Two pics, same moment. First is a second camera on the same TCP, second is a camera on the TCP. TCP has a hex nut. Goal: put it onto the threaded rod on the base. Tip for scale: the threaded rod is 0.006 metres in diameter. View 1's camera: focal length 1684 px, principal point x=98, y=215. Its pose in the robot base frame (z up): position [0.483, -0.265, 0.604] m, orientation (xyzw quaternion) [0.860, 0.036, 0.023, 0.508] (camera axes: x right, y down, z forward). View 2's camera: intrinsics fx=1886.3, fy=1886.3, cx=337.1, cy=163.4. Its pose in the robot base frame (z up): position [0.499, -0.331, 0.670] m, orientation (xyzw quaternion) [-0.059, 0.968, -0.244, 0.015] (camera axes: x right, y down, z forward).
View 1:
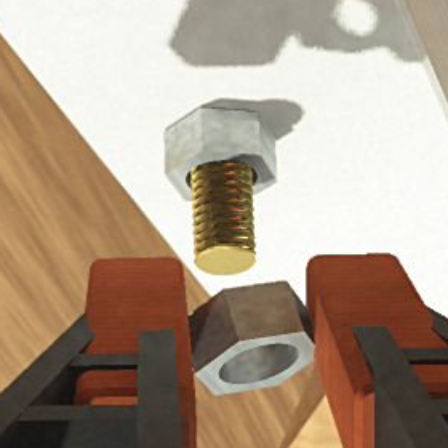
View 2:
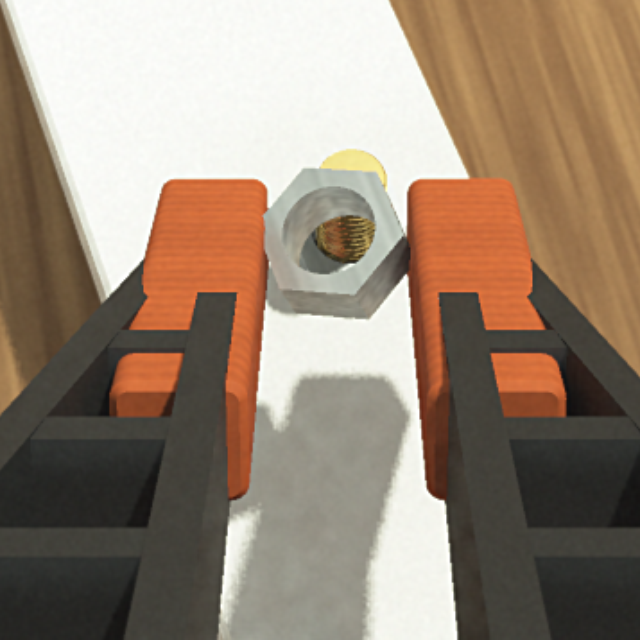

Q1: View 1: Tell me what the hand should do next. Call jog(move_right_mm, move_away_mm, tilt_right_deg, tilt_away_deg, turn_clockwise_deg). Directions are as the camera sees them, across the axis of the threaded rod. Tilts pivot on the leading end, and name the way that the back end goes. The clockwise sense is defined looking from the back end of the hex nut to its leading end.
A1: jog(-1.3, 12.3, -13, 1, 0)
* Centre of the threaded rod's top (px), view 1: x=225, y=263
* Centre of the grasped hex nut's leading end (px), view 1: x=241, y=310
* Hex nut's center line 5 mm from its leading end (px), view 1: x=258, y=363
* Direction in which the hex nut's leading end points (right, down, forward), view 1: [-0.23, -0.83, 0.50]
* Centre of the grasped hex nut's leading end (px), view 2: x=344, y=257
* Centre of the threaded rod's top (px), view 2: x=351, y=178
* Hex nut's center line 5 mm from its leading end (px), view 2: x=328, y=230
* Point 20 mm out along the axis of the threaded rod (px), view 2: x=353, y=50
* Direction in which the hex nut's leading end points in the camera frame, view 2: [0.23, 0.44, 0.87]
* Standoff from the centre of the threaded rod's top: 10.8 mm
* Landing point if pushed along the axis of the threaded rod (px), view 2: x=344, y=316
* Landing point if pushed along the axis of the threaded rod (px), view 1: x=236, y=197
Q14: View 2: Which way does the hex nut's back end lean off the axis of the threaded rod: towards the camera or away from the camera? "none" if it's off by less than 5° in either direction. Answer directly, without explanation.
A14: none
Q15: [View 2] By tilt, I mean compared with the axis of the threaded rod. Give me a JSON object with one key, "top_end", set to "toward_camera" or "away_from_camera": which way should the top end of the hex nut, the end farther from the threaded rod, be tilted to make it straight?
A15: {"top_end": "away_from_camera"}
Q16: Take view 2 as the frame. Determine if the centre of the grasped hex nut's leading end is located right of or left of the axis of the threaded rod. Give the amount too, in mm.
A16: 0.5 mm left
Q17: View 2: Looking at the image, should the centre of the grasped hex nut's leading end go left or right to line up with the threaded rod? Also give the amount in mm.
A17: 0.5 mm right
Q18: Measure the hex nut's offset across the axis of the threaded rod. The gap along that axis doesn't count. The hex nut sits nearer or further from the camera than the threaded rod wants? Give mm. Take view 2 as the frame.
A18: Nearer, 12.4 mm.
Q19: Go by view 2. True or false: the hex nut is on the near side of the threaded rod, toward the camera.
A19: True
